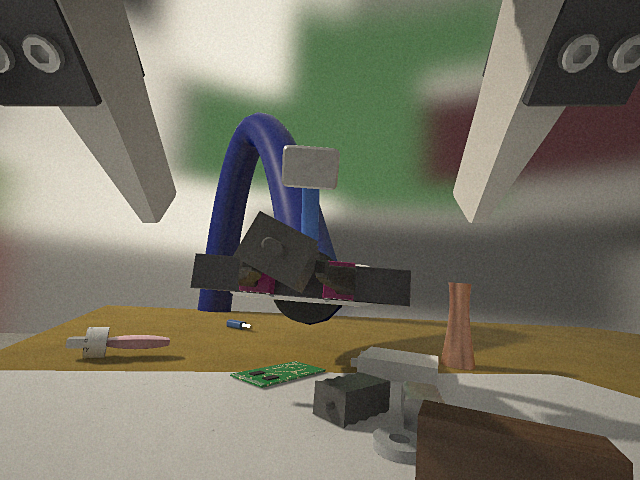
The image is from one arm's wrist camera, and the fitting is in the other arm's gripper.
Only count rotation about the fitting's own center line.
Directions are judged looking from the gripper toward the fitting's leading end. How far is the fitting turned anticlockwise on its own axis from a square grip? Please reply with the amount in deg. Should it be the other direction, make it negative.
24
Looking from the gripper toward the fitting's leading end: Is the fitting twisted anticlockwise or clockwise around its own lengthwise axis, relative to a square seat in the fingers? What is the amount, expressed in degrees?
anticlockwise, 24°
